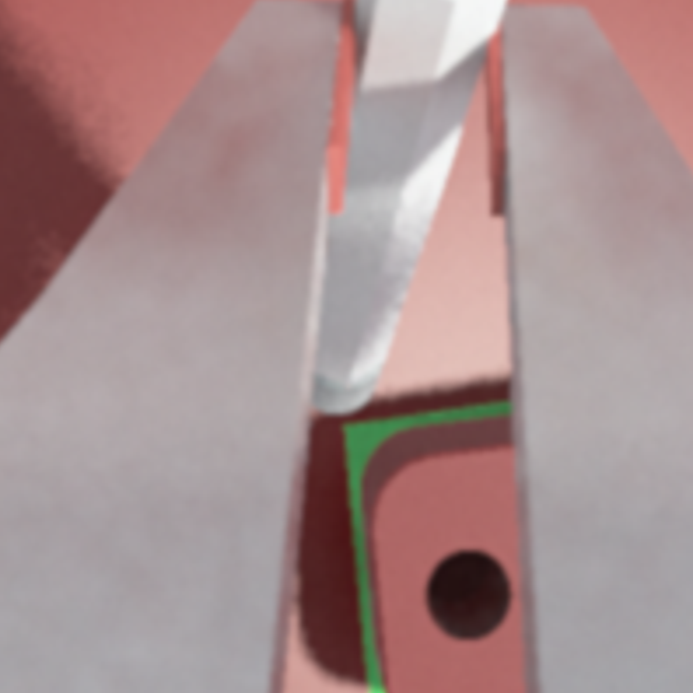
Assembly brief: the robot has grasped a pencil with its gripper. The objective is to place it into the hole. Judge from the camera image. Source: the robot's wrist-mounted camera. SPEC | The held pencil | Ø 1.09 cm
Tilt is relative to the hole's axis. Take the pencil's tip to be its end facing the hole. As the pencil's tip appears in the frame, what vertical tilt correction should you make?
Tip tilted up
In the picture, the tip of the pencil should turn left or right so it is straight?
right
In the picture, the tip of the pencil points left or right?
left
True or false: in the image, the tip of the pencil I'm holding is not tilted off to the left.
False
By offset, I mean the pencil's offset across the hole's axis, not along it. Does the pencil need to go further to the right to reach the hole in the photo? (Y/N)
Y
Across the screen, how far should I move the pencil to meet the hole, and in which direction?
21 mm to the right
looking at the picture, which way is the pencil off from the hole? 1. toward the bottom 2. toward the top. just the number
2
